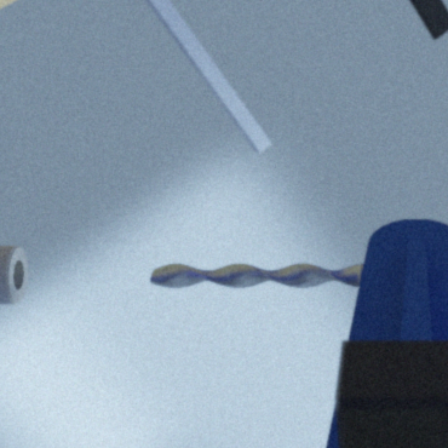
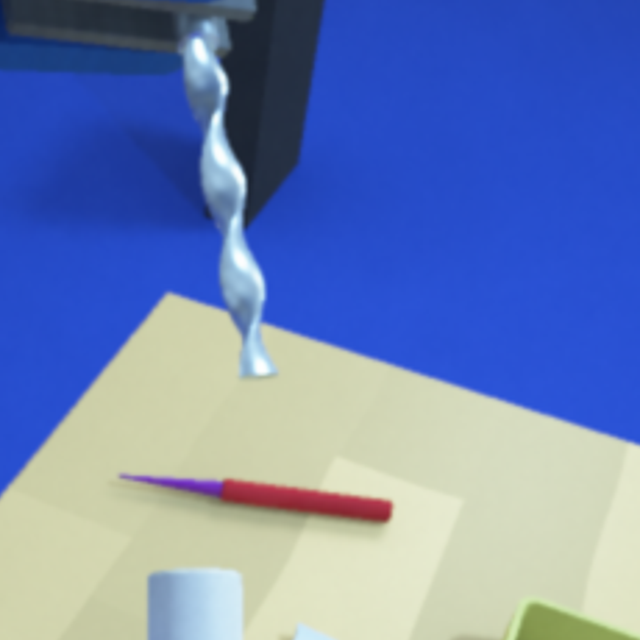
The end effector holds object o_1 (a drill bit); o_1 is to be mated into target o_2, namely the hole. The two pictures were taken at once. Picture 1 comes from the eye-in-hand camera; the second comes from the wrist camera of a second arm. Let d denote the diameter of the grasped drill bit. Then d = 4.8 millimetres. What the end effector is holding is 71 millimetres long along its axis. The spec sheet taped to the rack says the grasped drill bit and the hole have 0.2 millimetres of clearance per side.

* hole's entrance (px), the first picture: (18, 275)
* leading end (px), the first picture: (154, 275)
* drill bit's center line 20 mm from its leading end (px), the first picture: (259, 275)
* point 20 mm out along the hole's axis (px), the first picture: (137, 275)
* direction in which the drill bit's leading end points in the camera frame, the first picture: [-1.00, 0.00, 0.00]
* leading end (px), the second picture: (258, 376)
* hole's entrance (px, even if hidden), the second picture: (194, 573)
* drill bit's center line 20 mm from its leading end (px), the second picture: (227, 204)
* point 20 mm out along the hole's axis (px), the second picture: (192, 394)
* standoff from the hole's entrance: 21.6 mm
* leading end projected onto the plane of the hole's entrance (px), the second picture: (261, 571)
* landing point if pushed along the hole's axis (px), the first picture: (32, 275)

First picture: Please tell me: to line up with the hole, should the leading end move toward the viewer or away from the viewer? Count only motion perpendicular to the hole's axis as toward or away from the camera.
toward

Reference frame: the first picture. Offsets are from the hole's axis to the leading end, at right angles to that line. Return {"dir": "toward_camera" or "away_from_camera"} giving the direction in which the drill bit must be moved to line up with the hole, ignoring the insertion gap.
{"dir": "toward_camera"}

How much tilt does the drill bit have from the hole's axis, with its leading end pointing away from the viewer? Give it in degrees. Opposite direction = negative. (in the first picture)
9

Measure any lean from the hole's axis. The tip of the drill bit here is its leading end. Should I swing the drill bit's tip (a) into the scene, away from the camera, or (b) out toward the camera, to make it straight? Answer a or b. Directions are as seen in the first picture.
b

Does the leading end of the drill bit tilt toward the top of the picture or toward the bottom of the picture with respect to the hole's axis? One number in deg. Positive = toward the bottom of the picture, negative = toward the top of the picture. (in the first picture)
0
